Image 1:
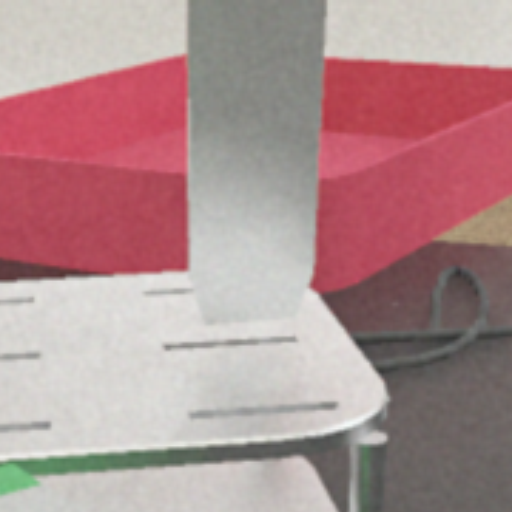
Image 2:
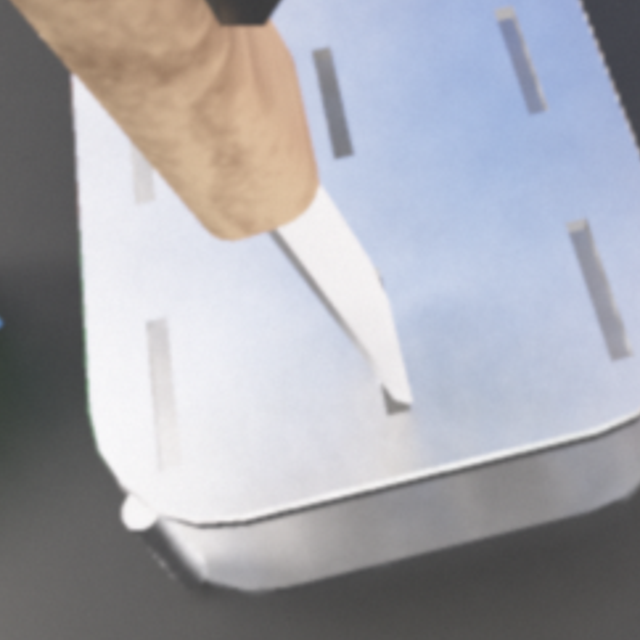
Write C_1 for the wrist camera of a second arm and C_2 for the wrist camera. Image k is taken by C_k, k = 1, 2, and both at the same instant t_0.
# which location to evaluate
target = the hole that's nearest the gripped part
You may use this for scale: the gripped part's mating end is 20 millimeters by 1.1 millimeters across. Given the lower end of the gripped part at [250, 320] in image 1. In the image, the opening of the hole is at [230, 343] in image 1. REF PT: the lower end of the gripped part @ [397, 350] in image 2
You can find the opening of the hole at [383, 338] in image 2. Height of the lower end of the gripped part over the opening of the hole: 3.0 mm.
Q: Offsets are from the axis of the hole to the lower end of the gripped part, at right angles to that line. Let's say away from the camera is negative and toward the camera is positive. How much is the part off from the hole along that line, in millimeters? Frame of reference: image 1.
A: -2 mm
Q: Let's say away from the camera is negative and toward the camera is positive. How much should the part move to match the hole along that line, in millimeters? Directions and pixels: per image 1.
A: +2 mm
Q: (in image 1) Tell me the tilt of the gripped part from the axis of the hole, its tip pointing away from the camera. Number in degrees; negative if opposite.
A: 10
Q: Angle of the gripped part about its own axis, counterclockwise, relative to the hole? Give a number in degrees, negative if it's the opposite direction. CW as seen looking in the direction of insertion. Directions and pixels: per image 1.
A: 1
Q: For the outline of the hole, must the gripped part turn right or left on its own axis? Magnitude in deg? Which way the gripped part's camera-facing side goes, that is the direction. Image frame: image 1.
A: left, 1°
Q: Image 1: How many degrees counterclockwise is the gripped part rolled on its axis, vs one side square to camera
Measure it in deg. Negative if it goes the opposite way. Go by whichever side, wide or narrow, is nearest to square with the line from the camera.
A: 11
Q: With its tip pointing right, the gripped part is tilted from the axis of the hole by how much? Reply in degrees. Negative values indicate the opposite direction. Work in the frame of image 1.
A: -1
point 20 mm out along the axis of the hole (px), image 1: [229, 218]
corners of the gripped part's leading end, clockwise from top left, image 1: [204, 323], [295, 316], [295, 317], [205, 325]
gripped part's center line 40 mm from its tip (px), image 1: [255, 67]
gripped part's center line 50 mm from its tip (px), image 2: [275, 175]
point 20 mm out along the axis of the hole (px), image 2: [367, 273]
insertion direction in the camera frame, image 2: [0.09, 0.62, 0.78]
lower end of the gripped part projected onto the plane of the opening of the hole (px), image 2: [399, 359]
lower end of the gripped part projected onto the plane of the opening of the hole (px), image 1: [250, 338]
